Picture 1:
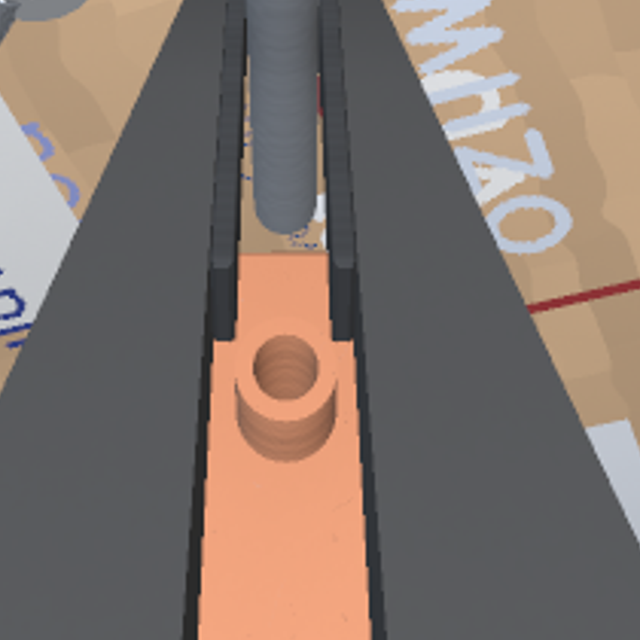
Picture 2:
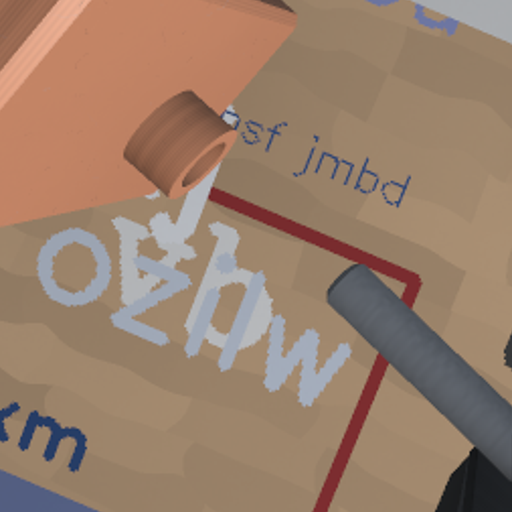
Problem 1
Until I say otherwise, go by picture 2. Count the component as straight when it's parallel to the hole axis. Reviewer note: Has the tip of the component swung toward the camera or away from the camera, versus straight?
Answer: The tip has swung 9° away from the camera.

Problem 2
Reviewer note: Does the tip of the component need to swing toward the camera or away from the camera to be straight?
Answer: The tip needs to swing 9° toward the camera.

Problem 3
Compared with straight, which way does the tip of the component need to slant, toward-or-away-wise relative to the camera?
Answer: Toward the camera

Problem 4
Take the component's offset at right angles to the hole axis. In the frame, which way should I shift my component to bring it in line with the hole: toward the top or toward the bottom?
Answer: bottom

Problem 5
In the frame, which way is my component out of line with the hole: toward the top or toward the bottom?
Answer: top

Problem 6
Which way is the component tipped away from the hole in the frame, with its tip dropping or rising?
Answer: rising

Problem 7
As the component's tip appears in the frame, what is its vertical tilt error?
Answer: Tip tilted up

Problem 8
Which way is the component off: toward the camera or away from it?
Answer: Away from the camera, 3 mm.

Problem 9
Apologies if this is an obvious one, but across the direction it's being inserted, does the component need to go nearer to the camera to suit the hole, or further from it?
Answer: nearer

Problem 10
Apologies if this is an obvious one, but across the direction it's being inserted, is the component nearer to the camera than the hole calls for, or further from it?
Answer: further
